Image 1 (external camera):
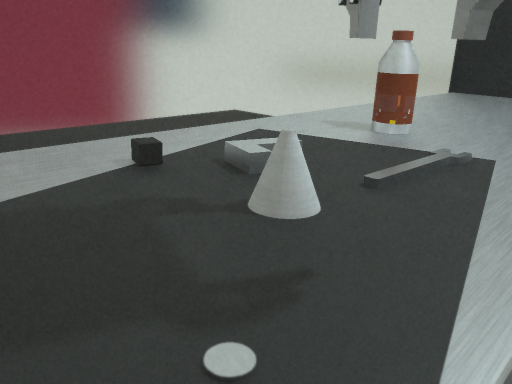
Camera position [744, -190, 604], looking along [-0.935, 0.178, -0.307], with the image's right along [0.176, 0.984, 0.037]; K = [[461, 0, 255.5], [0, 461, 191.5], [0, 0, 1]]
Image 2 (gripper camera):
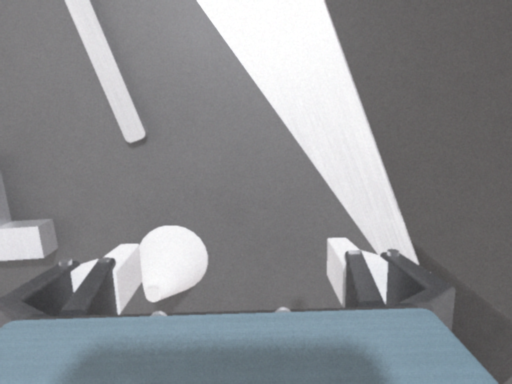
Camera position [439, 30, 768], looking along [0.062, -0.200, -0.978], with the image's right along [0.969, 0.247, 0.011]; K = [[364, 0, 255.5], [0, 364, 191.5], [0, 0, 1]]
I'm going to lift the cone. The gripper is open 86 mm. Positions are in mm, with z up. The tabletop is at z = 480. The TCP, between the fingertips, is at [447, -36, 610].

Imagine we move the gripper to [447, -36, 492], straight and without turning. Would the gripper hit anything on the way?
No.
